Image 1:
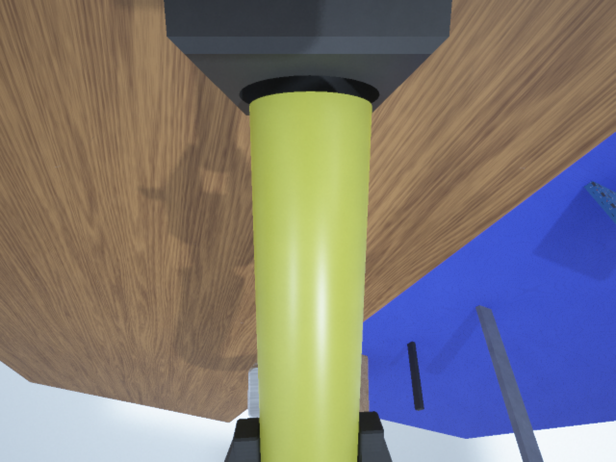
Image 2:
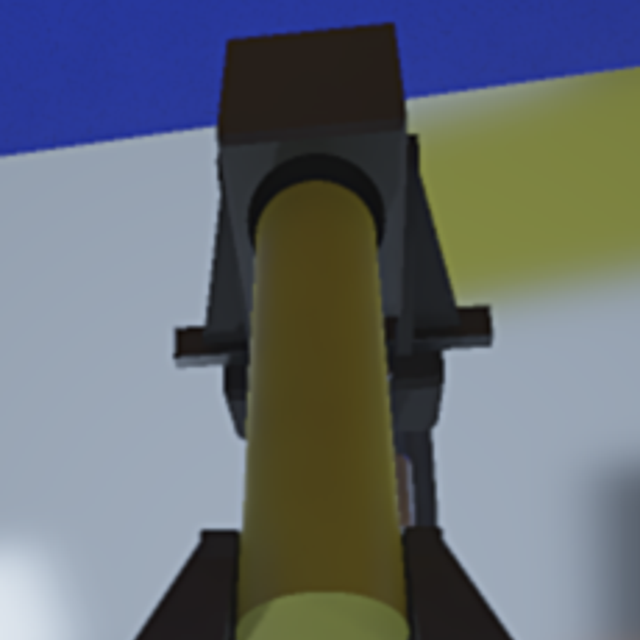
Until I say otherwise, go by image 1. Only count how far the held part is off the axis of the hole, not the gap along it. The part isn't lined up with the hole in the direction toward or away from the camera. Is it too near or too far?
Too near
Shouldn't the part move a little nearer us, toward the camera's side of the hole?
No
